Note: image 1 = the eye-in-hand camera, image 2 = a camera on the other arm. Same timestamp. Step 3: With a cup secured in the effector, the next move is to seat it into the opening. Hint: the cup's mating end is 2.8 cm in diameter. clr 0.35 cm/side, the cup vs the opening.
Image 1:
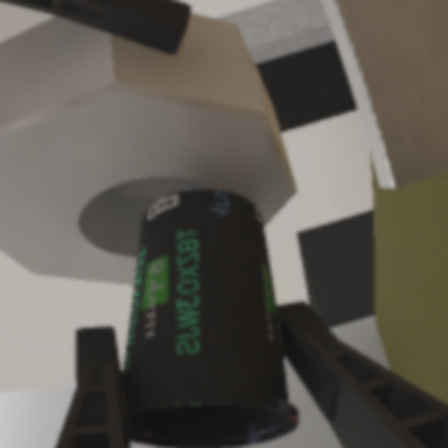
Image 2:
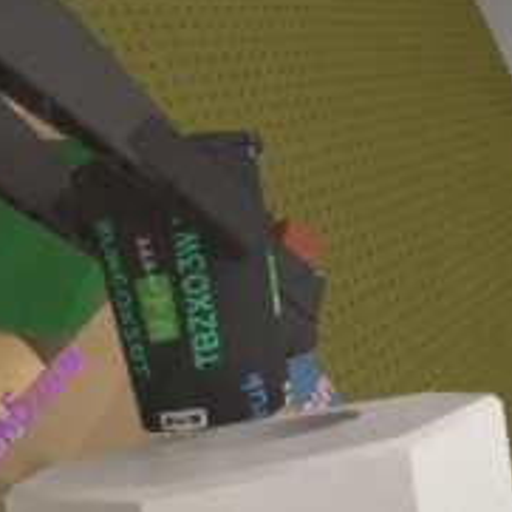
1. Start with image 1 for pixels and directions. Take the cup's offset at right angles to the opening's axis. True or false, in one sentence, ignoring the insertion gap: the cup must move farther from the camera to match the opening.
True, it must move farther from the camera.

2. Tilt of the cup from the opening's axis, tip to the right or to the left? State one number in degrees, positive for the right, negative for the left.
6

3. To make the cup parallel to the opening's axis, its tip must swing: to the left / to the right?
Left

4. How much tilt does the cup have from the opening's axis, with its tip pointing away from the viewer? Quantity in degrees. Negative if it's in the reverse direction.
4

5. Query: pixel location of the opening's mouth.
(153, 221)

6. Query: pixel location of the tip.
(202, 226)

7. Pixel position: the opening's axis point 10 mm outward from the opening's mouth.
(156, 258)

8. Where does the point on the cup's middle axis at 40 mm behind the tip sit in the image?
(203, 396)

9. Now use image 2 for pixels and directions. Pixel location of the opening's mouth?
(260, 431)

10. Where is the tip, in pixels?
(216, 411)

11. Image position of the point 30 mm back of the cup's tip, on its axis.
(185, 249)

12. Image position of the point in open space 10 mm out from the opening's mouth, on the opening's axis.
(250, 374)

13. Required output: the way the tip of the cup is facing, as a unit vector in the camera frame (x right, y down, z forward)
[0.20, 0.98, 0.00]

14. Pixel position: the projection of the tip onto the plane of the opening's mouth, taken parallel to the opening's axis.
(220, 434)

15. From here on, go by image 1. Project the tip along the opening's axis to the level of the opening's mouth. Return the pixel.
(199, 211)
